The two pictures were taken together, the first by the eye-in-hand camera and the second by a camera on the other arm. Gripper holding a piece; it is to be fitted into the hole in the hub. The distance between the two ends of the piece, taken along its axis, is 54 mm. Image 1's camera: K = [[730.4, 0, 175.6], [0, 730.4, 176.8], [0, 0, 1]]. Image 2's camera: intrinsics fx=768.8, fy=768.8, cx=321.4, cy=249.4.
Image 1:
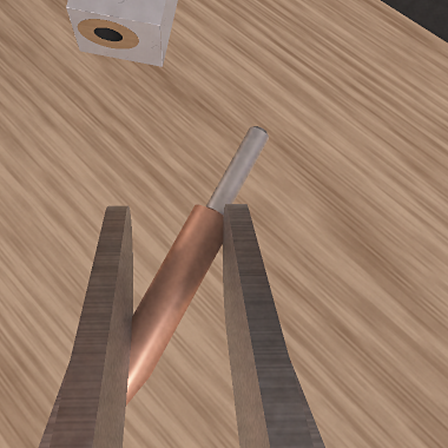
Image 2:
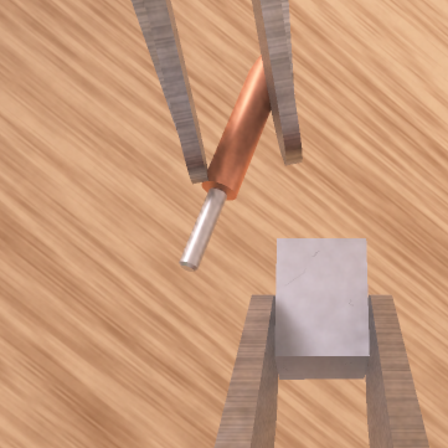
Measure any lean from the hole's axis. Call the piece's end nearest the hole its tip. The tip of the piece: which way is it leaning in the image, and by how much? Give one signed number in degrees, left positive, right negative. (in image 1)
-17°
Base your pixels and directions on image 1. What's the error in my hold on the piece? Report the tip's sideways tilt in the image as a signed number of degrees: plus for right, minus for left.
17°
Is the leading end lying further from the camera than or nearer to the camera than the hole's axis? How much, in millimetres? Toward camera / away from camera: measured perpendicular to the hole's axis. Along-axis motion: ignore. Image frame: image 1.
Further, 16.8 mm
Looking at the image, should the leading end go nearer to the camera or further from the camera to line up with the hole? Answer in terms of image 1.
Nearer
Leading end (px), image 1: (260, 130)
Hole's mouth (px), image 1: (108, 34)
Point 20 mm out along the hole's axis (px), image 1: (78, 151)
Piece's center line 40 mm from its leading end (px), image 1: (152, 326)
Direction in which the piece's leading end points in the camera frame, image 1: [0.49, -0.85, 0.21]
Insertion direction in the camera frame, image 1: [0.20, -0.95, 0.25]
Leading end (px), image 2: (187, 268)
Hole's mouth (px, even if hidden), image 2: (329, 253)
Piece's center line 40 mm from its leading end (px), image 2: (254, 104)
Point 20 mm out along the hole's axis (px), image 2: (328, 151)
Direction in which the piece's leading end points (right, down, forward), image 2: [-0.30, 0.88, -0.38]
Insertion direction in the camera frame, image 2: [0.00, 0.92, -0.38]
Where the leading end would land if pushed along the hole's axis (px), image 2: (185, 290)
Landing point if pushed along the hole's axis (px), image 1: (265, 107)
